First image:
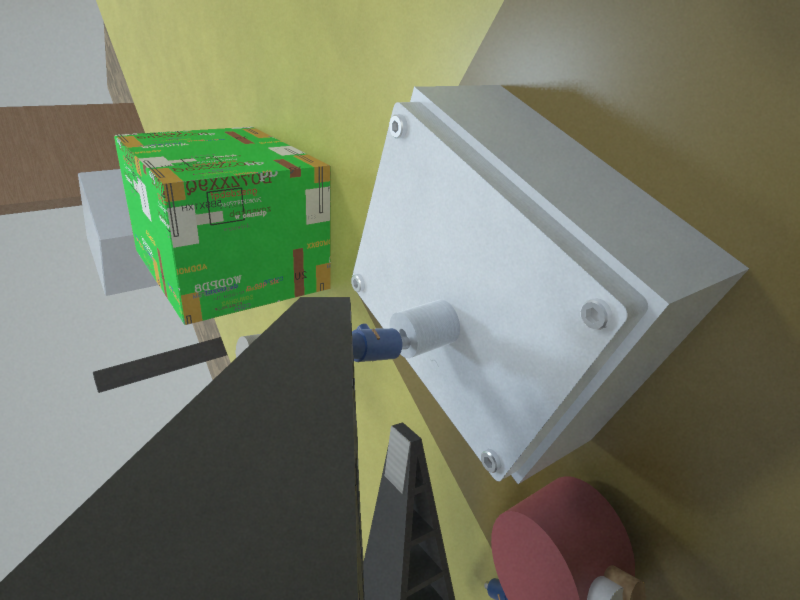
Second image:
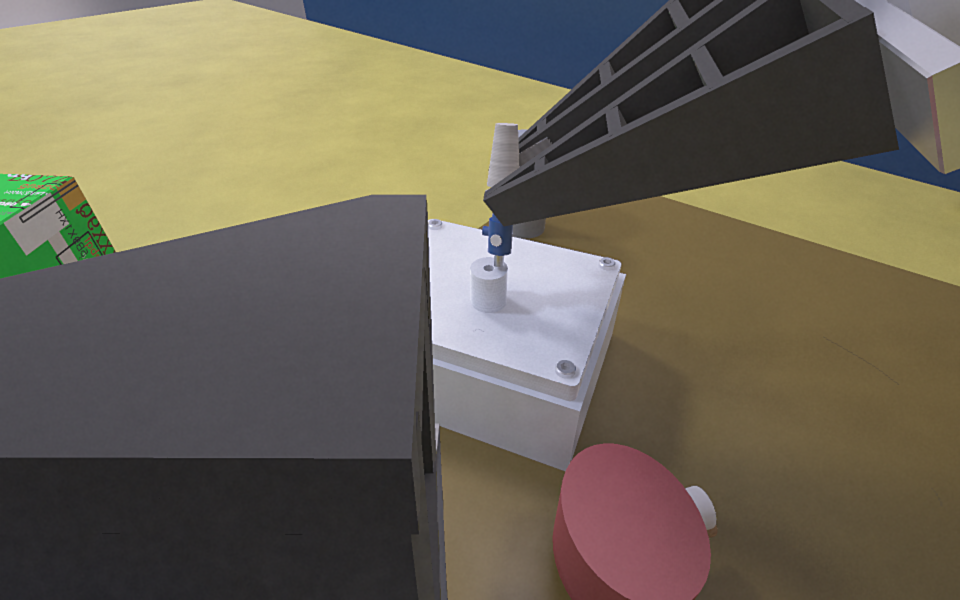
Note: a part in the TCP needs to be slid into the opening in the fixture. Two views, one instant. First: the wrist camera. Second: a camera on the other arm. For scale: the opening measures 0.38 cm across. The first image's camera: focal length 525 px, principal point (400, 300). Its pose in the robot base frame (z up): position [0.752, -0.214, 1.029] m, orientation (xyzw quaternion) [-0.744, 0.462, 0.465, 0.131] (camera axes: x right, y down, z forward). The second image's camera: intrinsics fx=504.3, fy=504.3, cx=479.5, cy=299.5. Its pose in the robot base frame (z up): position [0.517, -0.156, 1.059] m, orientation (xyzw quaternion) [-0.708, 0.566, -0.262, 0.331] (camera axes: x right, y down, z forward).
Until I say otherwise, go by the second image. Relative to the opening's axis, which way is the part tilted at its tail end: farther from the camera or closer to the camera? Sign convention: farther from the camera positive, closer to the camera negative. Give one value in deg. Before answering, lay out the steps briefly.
If it were straight, the part would be seen about 54° from end-on
It's seen about 70° from end-on
Its tail end leans 70 - 54 = 16° farther from the camera, so its tip points closer to the camera
So: 16
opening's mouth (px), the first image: (402, 335)
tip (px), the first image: (406, 342)
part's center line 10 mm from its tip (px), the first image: (378, 344)
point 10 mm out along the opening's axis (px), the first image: (373, 345)
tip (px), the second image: (498, 265)
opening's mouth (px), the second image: (488, 268)
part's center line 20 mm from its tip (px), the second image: (501, 210)
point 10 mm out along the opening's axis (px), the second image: (489, 244)
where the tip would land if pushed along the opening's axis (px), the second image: (498, 268)
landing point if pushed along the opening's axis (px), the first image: (410, 341)

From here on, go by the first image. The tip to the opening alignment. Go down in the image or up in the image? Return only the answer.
up

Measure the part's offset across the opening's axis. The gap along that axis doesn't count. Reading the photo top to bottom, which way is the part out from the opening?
Toward the bottom
